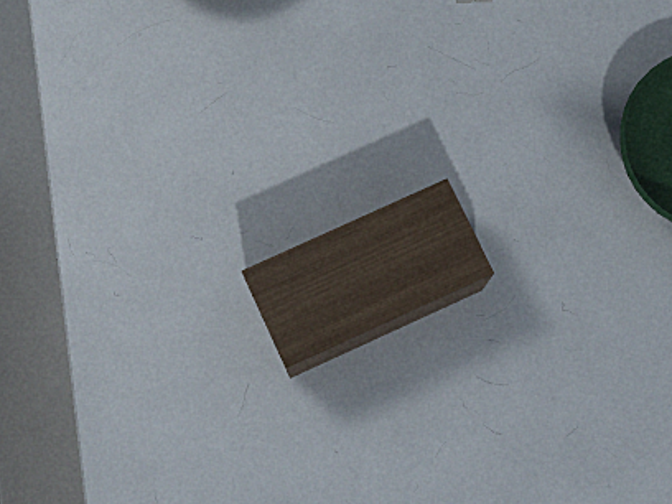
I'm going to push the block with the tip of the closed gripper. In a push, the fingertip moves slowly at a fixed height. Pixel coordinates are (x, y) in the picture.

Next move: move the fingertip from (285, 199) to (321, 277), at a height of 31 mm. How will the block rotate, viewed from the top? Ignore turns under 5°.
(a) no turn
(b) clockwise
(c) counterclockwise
c
